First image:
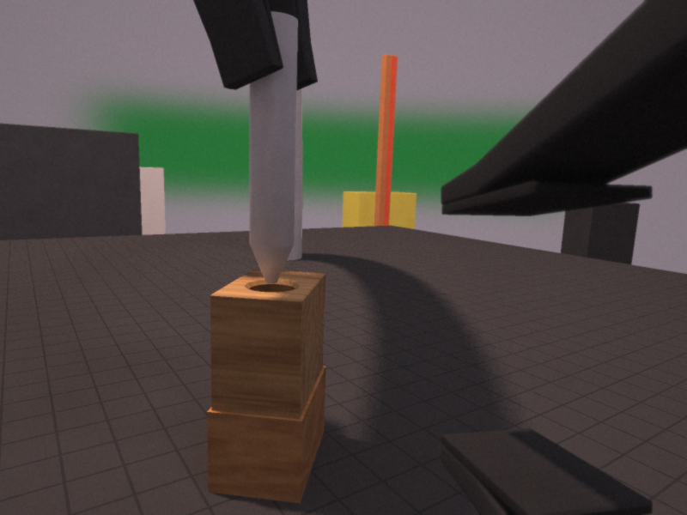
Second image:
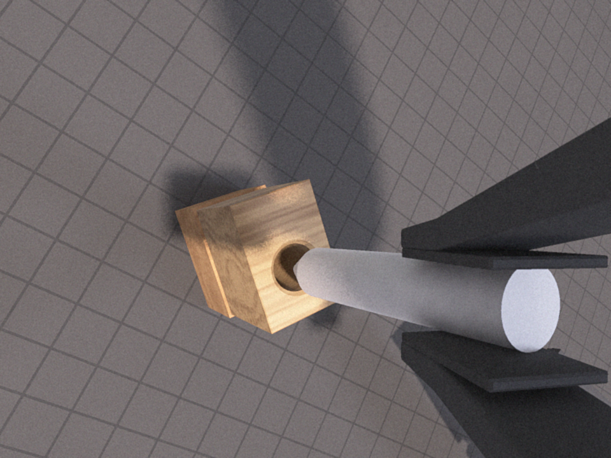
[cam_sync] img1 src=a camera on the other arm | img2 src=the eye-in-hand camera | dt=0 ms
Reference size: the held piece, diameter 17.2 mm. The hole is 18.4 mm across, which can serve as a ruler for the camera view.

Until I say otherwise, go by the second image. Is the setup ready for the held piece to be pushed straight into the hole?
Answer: Yes. It's lined up and straight, so guide it straight in.
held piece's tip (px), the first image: (271, 282)
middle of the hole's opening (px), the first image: (272, 285)
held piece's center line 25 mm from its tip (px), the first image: (272, 219)
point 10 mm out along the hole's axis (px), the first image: (272, 260)
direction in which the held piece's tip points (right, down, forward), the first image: [-0.03, 0.98, 0.17]
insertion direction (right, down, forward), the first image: [-0.03, 0.98, 0.17]
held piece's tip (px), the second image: (298, 269)
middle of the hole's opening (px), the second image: (297, 267)
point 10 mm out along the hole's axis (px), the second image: (309, 269)
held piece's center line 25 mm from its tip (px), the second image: (333, 274)
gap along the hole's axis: 1.3 mm
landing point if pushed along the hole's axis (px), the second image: (296, 268)
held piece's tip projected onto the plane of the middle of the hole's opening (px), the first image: (271, 285)
